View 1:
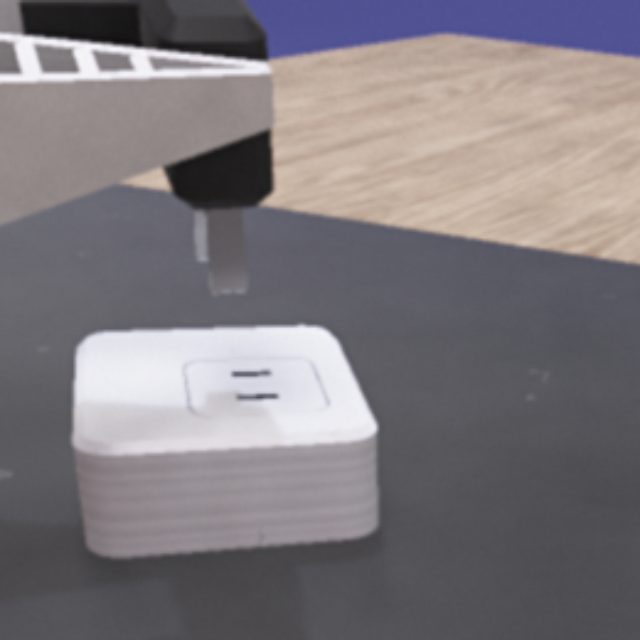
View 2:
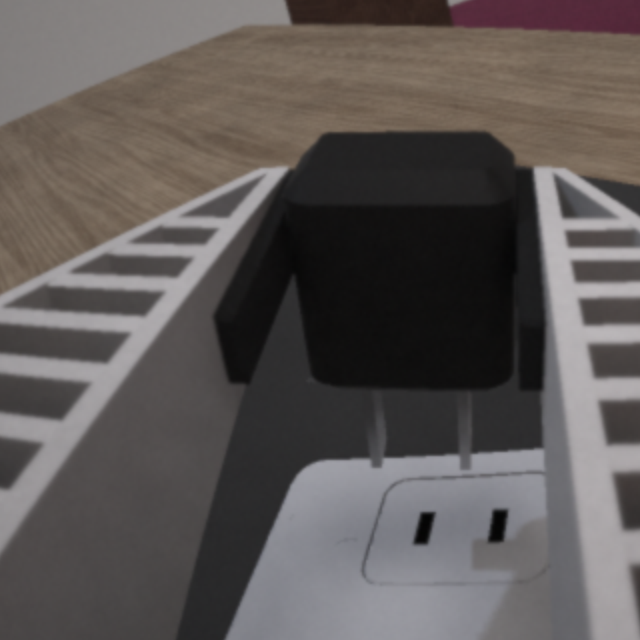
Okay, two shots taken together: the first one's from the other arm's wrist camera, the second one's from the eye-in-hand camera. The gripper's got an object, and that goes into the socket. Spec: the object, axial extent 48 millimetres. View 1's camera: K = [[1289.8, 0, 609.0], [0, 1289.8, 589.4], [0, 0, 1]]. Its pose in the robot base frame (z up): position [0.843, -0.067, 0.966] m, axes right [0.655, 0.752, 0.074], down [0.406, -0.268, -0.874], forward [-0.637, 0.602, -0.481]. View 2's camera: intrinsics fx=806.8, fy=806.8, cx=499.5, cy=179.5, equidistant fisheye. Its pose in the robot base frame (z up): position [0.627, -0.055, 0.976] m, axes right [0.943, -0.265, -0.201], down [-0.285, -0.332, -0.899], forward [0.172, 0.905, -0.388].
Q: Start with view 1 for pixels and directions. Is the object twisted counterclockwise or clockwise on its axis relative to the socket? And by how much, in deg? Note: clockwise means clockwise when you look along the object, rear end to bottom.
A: 6° counterclockwise

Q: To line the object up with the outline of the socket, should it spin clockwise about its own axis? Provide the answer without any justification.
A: yes

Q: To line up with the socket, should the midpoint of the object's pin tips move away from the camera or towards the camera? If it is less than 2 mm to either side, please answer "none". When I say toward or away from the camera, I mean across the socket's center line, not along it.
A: none

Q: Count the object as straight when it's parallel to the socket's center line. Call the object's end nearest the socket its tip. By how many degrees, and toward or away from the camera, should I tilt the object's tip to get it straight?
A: 12 degrees, toward the camera.

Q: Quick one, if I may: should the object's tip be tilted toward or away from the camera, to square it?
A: Toward
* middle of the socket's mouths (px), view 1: (254, 385)
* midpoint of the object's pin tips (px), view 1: (221, 274)
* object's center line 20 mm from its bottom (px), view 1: (213, 168)
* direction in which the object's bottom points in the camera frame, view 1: [-0.12, 0.76, 0.64]
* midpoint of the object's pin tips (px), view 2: (422, 455)
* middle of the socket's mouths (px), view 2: (460, 527)
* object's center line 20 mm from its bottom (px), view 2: (414, 348)
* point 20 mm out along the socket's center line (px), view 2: (430, 441)
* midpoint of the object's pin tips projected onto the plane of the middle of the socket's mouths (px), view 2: (456, 547)
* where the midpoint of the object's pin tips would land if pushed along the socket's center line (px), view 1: (229, 386)

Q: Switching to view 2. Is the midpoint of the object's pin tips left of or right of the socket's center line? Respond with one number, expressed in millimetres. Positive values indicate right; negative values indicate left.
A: -1.8

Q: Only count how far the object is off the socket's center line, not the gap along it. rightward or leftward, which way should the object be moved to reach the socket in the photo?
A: rightward
